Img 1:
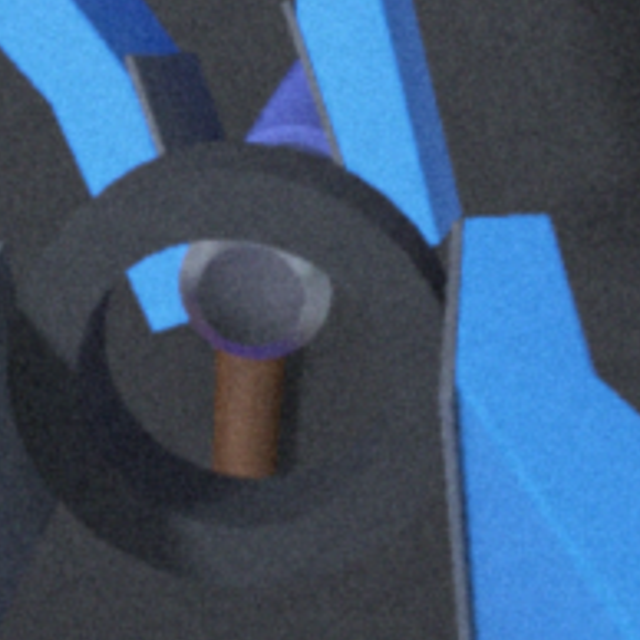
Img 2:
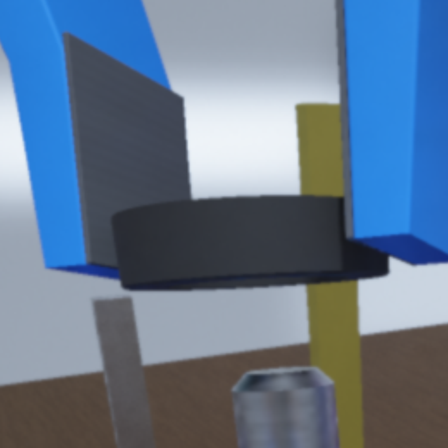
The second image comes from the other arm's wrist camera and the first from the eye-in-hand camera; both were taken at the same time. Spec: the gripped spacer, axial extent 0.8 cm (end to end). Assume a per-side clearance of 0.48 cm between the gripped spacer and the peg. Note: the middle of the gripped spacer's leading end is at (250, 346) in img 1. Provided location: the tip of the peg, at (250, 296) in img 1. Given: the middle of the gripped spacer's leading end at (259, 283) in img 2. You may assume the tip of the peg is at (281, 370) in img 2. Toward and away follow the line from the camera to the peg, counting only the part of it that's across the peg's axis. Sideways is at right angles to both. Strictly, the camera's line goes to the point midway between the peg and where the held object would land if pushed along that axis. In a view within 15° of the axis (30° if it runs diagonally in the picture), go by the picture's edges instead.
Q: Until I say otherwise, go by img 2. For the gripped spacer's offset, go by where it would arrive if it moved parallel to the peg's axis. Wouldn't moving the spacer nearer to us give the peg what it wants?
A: Yes
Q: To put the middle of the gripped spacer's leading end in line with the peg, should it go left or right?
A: right
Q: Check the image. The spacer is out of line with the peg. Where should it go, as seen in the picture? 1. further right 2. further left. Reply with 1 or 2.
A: 1
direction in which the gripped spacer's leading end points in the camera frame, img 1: [0.03, -0.35, 0.94]
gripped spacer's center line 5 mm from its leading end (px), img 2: (255, 240)
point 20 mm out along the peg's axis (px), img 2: (264, 203)
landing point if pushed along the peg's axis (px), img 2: (269, 370)
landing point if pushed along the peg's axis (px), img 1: (272, 296)
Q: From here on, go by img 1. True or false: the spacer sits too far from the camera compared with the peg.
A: False
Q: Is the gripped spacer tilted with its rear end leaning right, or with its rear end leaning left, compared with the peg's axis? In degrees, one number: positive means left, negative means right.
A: 0
